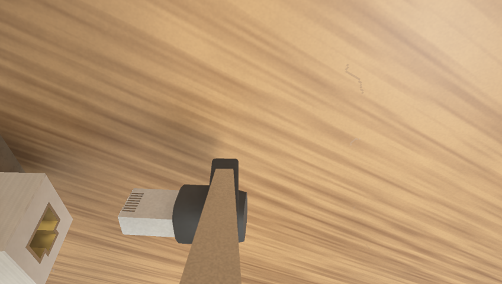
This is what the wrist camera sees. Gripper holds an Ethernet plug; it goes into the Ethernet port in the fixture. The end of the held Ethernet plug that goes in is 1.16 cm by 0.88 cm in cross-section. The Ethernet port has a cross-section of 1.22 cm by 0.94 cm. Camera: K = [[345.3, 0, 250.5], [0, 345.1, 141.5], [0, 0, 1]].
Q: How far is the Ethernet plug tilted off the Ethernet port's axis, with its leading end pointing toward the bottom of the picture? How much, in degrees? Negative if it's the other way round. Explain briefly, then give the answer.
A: Leading end at (127, 210)
30 mm back along its center line: (233, 215)
If it were straight, that would be at (234, 212)
The difference has a component of 3.6 px toward the bottom of the picture
At about 3.65 px/mm, that's 3.6 / 3.65 = 1.0 mm
Its back end leans asin(1.0 / 30) = 2° that way, so its leading end points toward the top of the picture
Final answer: -2

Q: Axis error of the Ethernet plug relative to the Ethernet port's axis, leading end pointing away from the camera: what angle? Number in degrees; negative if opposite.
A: 4

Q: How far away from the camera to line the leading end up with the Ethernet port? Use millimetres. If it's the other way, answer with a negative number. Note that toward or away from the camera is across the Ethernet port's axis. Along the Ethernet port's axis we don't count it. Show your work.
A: Leading end at (127, 210), Ethernet port at (44, 232)
Gap along the axis ≈ 23.3 mm
Pushed straight in, it lands at (44, 208)
Its miss has a component of 3.6 px nearer to the camera
Scale that way ≈ 2.0 px/mm
Offset = 3.6 / 2.0 = 1.8 mm
Final answer: 1.8

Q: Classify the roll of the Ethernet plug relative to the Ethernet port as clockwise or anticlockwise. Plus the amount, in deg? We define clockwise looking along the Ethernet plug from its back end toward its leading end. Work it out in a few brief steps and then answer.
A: Across its leading end, its midline runs from (124, 198) to (130, 221)
Matched to the Ethernet port, that would run from (123, 201) to (131, 219)
So it's rolled about 12° clockwise
Final answer: clockwise, 12 deg
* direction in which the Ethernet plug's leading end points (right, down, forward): [-1.00, -0.04, 0.07]
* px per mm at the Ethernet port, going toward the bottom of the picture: 3.7
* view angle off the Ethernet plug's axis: 67 deg
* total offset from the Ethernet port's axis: 6.7 mm
